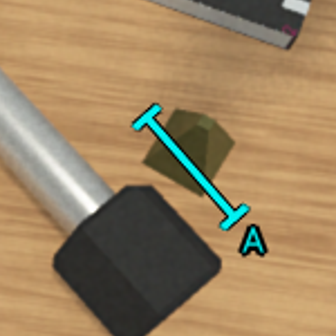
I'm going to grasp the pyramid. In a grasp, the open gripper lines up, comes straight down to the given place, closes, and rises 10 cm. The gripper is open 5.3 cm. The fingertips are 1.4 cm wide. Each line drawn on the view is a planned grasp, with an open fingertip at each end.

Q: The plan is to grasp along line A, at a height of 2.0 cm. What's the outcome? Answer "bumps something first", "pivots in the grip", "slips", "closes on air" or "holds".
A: slips
